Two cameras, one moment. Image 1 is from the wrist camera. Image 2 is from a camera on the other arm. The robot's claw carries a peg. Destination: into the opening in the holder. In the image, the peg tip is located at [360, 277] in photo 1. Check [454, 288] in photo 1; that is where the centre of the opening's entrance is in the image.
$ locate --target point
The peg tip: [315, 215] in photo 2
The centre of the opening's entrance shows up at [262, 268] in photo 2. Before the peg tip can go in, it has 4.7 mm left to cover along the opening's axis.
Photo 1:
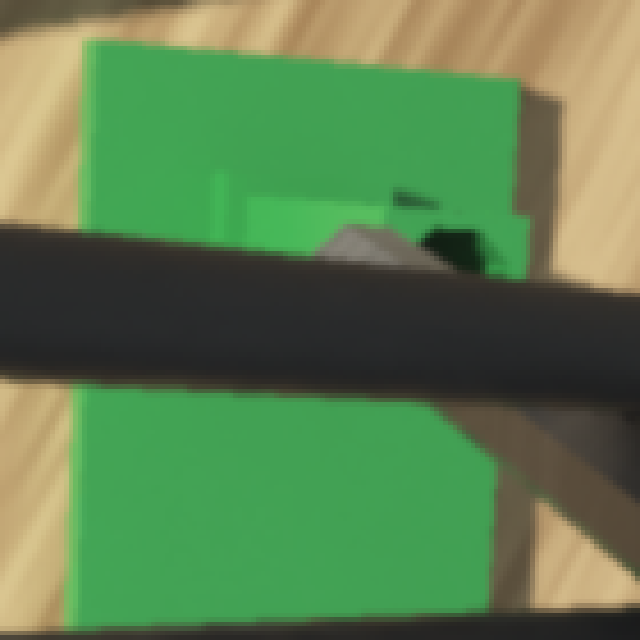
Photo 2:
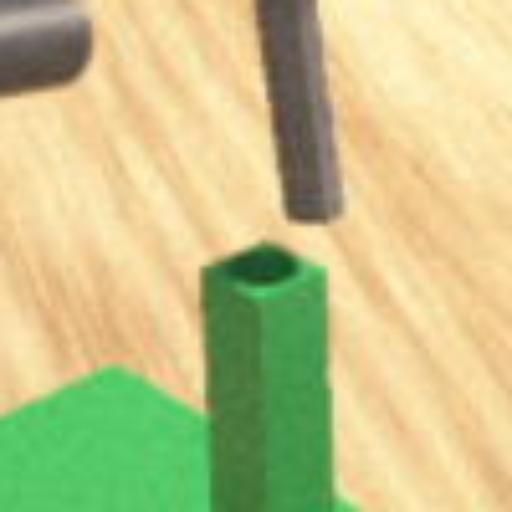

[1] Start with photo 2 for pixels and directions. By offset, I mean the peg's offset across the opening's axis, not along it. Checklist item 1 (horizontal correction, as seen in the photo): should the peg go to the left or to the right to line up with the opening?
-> Left

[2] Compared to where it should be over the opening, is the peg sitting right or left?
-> right

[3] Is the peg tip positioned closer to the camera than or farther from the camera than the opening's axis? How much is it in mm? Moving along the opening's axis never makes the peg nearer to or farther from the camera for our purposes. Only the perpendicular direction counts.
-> 6 mm farther

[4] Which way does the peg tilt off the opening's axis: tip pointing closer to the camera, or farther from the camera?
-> Closer

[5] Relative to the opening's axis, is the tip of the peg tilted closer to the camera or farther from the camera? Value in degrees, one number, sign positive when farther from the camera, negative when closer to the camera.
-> -7
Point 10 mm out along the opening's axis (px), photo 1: [497, 295]
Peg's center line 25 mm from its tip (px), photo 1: [461, 352]
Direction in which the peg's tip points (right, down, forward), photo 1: [-0.38, -0.34, 0.86]
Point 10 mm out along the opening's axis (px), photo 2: [259, 199]
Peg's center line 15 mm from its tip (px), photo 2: [300, 107]
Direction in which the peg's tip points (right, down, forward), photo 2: [0.16, 0.97, 0.20]
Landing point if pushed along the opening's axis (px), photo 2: [316, 247]
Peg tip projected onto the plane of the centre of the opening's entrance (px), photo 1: [342, 274]
